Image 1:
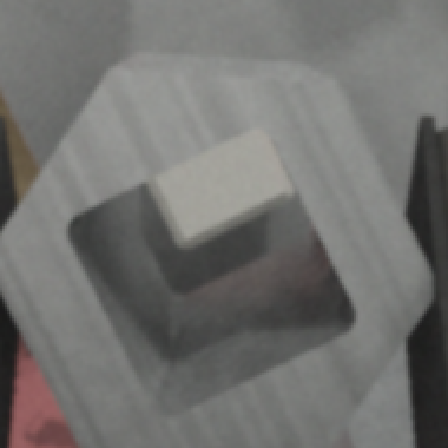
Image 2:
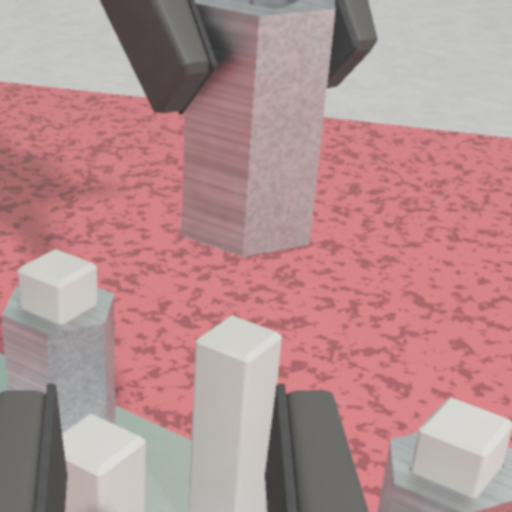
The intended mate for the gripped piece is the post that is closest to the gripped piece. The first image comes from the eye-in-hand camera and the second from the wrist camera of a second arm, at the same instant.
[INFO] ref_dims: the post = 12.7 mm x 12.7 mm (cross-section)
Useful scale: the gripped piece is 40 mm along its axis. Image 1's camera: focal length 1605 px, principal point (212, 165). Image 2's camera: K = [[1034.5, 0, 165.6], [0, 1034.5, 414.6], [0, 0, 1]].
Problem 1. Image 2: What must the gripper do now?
It's lined up and straight, so push it straight on.
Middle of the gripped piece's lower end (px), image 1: (210, 195)
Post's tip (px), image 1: (210, 167)
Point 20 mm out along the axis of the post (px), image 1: (210, 190)
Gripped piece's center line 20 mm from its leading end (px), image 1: (211, 227)
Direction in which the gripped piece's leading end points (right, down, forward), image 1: [0.00, -0.09, 1.00]
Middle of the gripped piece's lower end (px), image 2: (246, 225)
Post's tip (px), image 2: (239, 334)
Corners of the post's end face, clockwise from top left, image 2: (201, 336), (231, 315), (276, 332), (247, 354)
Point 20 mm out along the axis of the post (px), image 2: (245, 241)
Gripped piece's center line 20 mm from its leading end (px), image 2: (254, 118)
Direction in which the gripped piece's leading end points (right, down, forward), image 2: [-0.02, 0.82, 0.58]
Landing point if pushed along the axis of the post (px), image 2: (239, 334)
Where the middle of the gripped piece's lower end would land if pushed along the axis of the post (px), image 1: (210, 167)
